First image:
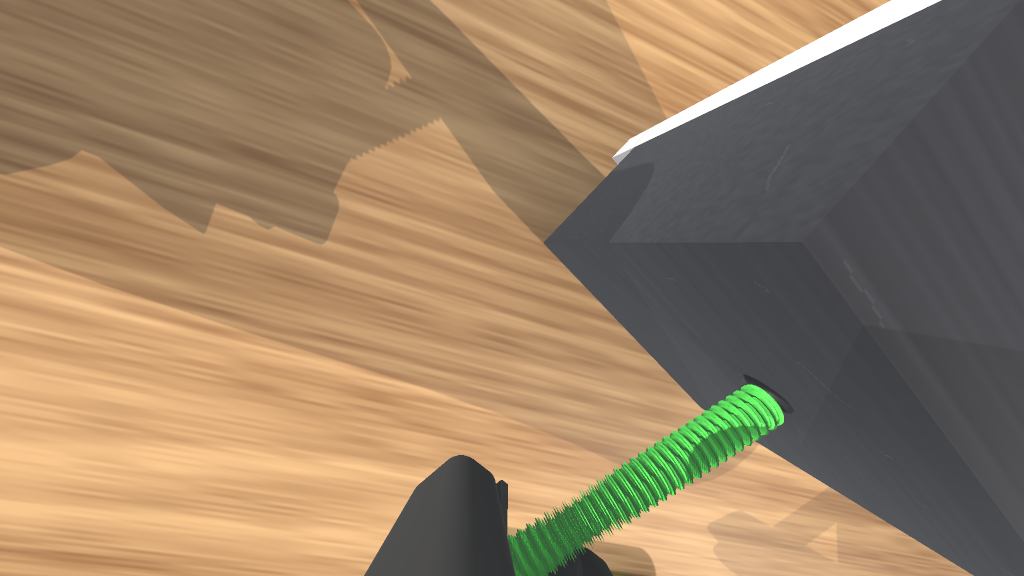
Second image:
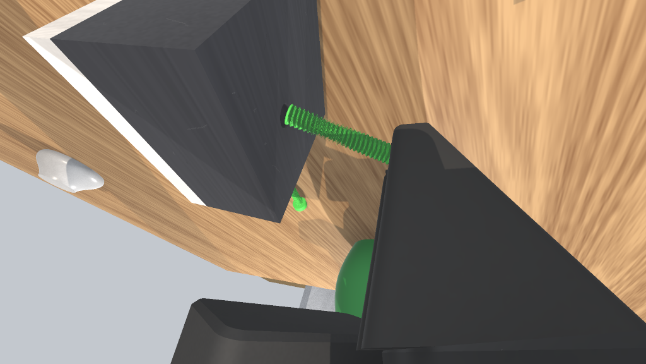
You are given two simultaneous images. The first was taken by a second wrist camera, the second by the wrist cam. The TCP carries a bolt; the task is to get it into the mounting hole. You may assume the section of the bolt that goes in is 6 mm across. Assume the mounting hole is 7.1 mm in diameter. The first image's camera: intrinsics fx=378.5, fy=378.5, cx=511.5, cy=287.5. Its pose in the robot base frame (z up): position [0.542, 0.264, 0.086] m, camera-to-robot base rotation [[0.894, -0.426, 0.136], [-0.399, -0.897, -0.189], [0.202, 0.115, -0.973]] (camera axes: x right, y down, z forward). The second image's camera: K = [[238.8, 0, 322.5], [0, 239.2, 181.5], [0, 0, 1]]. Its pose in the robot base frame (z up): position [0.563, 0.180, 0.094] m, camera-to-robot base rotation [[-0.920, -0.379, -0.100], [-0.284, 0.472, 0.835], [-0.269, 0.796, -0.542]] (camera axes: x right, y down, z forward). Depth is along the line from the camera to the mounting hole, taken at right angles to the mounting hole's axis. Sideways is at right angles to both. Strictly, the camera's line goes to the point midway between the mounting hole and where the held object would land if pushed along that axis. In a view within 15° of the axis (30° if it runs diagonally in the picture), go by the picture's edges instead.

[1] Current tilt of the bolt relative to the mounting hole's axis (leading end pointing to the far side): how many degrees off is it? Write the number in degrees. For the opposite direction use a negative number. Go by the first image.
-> 14.0

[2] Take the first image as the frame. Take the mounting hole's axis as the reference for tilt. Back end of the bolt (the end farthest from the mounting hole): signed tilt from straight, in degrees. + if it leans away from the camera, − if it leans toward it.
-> -14.0°

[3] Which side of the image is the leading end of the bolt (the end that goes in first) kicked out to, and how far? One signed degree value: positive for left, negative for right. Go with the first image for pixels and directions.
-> -12.2°

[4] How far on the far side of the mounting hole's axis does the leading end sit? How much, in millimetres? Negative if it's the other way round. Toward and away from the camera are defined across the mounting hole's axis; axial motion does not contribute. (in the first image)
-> 0.6

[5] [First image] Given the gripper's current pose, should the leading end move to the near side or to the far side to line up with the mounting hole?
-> Near side

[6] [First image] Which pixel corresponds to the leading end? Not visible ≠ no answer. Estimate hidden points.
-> (764, 403)

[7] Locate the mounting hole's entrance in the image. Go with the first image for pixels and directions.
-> (765, 393)

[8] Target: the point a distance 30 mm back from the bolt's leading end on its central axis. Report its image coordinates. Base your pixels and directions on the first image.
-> (566, 531)

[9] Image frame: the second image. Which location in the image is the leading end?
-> (288, 114)

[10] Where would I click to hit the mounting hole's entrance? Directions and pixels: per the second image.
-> (285, 115)

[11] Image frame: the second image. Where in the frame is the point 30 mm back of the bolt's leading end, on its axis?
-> (387, 153)

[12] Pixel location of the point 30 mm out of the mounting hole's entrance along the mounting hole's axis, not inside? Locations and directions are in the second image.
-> (395, 130)

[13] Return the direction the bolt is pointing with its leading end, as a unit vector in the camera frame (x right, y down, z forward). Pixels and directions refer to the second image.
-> [-0.93, -0.36, -0.06]

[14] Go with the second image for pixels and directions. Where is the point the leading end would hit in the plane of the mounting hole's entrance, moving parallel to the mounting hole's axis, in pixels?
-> (284, 113)

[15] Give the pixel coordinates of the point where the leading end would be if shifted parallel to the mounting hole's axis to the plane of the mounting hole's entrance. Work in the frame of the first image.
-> (769, 397)
